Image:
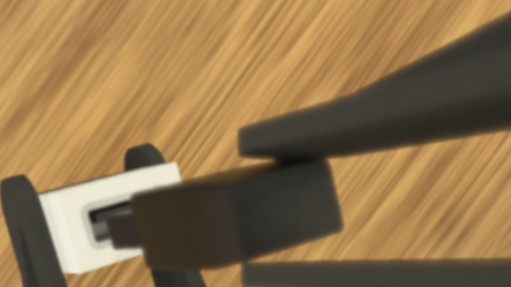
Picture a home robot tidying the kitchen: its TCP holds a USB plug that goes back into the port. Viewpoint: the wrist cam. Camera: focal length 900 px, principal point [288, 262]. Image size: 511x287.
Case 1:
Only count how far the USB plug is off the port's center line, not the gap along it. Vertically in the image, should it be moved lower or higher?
Higher
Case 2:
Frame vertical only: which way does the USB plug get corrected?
Toward the top
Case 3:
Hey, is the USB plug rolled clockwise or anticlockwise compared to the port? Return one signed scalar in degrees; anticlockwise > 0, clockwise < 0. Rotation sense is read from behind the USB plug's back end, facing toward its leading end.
-1
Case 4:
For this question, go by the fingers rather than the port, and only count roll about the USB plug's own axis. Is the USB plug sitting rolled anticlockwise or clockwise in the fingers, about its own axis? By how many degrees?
Anticlockwise, 14 deg
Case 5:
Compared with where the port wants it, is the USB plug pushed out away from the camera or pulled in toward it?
Pulled in
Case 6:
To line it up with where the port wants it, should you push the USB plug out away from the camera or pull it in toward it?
Push out
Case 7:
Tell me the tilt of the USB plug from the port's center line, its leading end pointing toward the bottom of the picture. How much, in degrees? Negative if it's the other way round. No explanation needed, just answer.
1
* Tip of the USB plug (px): [150, 222]
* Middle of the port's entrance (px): [129, 216]
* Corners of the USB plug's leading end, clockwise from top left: [103, 216], [185, 195], [193, 227], [112, 250]
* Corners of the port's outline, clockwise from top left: [86, 211], [161, 190], [170, 221], [95, 243]
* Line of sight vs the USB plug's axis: 24 deg
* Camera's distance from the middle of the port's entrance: 13.7 cm
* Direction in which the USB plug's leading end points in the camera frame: [-0.54, 0.00, 0.84]
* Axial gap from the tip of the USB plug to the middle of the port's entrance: 17 mm
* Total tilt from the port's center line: 1 deg
